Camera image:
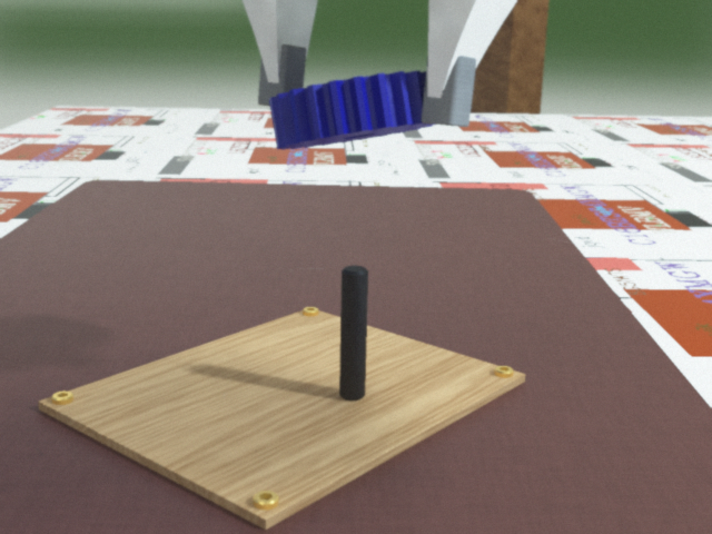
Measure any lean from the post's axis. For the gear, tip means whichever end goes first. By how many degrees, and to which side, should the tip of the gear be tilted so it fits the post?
10° to the left
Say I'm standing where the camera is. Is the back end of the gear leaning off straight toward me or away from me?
Away
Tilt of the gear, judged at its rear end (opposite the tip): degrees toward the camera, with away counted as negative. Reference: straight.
-11°
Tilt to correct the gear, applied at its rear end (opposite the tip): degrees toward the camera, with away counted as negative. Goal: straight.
11°
